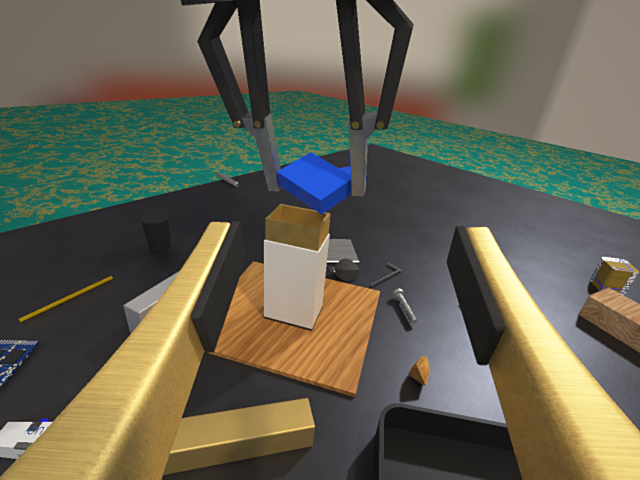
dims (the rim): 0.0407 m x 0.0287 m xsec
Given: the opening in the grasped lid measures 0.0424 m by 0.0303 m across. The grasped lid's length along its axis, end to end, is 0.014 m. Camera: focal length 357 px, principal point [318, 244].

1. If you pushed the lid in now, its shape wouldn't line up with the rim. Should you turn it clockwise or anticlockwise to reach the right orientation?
Turn it anticlockwise.
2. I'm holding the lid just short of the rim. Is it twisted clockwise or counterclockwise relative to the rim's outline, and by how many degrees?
Clockwise, 29 degrees.
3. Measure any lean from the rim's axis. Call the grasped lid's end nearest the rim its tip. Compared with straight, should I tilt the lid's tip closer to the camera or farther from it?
Closer to the camera.
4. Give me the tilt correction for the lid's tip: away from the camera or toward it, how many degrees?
Toward the camera, 19°
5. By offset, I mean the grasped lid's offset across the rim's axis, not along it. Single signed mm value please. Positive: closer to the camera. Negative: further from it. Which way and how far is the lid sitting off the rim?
-12.5
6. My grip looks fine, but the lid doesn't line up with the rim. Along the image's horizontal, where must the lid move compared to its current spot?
To the left of it.
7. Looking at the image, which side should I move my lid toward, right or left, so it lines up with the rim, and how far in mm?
Left, 11.4 mm
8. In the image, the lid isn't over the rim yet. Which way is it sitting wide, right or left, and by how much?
Right, 11.4 mm
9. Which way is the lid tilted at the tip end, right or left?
Right
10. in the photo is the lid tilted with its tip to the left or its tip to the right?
right
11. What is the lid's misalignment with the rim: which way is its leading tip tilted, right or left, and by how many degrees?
Right, 6 degrees
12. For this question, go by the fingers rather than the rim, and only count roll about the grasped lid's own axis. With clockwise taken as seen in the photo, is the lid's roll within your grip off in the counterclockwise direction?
No
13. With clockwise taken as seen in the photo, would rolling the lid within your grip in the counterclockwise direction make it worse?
No
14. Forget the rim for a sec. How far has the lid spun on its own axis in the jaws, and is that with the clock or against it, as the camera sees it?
32 degrees with the clock
